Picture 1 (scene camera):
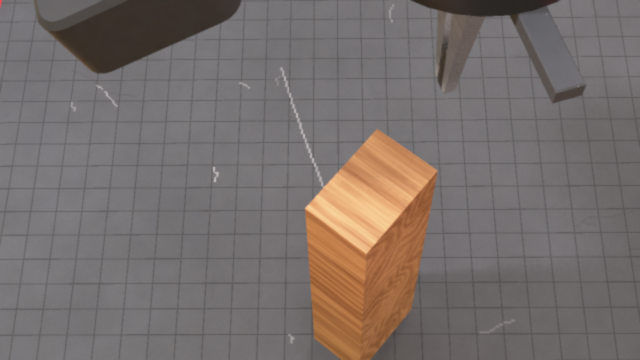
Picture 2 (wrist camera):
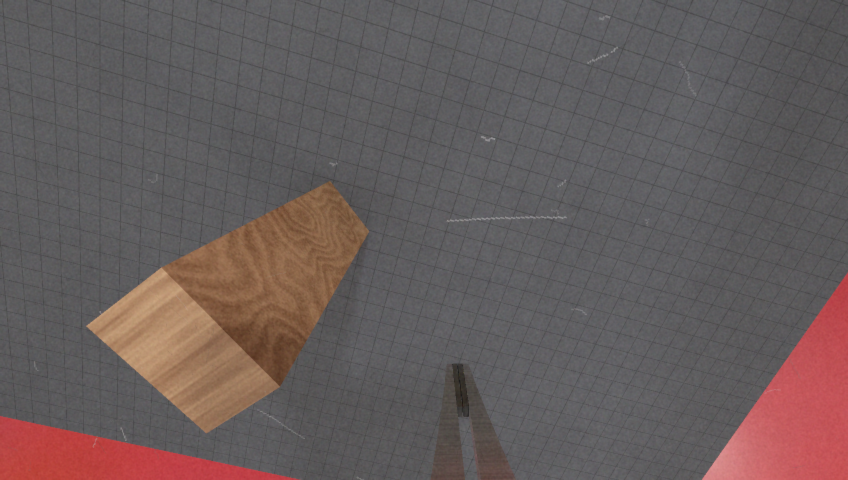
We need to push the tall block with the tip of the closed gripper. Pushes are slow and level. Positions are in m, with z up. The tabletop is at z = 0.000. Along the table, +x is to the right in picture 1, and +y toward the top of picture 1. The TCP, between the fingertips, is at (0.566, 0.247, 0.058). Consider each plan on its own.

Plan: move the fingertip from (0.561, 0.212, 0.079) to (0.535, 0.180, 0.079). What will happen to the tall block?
It starts to tip over.

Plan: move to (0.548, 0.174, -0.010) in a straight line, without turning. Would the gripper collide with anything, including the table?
Yes.

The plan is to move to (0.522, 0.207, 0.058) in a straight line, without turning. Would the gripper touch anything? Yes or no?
No

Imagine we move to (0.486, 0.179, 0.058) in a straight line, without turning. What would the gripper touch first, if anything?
Nothing
